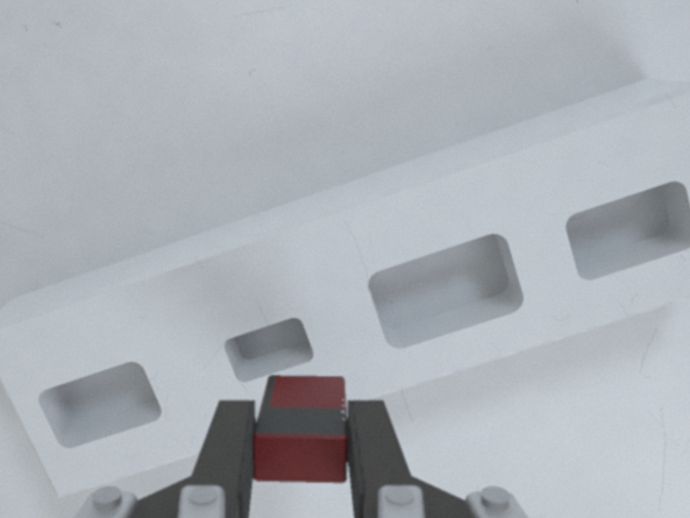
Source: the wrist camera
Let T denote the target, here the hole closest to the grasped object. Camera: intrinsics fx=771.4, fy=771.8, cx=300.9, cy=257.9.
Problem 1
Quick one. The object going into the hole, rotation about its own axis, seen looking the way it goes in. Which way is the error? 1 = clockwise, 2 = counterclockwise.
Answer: 1
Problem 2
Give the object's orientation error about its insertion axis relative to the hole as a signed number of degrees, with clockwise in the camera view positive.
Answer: 19°
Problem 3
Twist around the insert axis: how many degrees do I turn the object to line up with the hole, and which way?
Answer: 19°, counterclockwise
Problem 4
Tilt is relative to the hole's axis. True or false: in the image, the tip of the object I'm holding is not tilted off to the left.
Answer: True
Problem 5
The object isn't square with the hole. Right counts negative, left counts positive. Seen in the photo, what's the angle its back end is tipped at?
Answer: 2°
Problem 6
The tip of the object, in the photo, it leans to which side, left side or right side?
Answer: right
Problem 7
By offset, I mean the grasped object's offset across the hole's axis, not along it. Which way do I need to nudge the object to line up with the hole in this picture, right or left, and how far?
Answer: Left, 10 mm
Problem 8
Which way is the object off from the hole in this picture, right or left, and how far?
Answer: Right, 10 mm
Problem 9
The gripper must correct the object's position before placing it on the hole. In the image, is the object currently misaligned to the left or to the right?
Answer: To the right
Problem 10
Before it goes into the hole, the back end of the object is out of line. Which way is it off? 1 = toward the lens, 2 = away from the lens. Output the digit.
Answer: 1
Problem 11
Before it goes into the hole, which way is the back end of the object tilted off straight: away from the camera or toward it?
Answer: The back end is tilted 5° toward the camera.
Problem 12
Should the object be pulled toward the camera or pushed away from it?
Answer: pulled
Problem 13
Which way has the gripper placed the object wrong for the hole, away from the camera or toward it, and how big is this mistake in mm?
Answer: Away from the camera, 5 mm.
